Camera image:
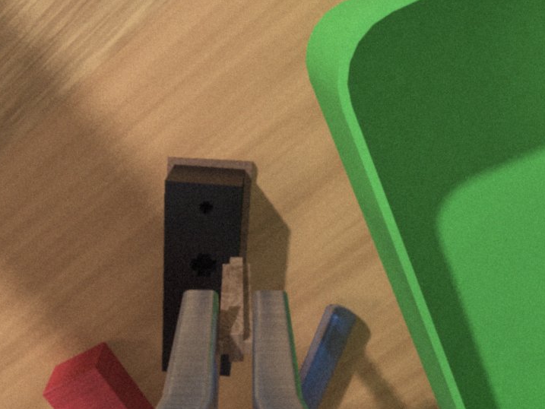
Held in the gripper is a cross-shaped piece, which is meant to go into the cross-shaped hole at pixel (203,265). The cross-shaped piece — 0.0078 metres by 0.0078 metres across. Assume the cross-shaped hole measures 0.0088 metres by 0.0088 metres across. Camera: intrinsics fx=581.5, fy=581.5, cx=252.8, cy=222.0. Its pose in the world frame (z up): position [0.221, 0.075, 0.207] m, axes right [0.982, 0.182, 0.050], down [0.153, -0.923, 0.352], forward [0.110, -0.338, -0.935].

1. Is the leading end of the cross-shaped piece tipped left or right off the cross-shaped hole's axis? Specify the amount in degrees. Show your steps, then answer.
Leading end at [236, 269]
30 mm back along its center line: [236, 327]
If it were straight, that would be at [229, 322]
The difference has a component of 7.6 px right
At about 4.15 px/mm, that's 7.6 / 4.15 = 1.8 mm
Its tail end leans asin(1.8 / 30) = 3° that way, so its leading end points left
=> Left, 3°

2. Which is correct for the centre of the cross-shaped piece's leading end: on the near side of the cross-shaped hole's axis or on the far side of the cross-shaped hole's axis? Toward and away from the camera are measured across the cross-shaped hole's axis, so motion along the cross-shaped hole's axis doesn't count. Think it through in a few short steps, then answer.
Leading end at [236, 269], cross-shaped hole at [203, 265]
Gap along the axis ≈ 30.7 mm
Pushed straight in, it lands at [241, 230]
Its miss has a component of 41.4 px to the near side
Scale that way ≈ 2.69 px/mm
Offset = 41.4 / 2.69 = 15.4 mm
=> Near side

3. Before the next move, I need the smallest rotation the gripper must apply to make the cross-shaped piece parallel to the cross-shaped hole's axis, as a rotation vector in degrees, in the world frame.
[-2, -3, 0]

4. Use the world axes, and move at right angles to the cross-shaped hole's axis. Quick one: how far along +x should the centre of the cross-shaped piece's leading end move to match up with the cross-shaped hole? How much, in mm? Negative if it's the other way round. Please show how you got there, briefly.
Move right ≈ -10.3 mm, along [1.00, -0.02, 0.08]
Move to the far side ≈ 15.4 mm, along [-0.02, -1.00, -0.01]
x: -10.3 × 1.0 + 15.4 × -0.02 = -10.6 mm
=> -10.6

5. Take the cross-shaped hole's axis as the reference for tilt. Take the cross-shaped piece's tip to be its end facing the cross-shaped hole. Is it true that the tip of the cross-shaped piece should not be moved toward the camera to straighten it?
Yes

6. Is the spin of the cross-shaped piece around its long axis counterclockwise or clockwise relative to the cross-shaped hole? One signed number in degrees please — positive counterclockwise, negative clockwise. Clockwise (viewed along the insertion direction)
4

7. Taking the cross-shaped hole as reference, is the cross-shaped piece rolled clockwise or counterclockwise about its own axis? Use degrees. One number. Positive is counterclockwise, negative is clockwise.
4

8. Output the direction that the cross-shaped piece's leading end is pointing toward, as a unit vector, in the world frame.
[0.02, 0.05, -1.00]
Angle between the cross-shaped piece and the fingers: 21°
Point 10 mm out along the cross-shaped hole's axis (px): [200, 278]
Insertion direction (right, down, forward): [0.03, -0.35, 0.94]
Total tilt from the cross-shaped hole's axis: 4°
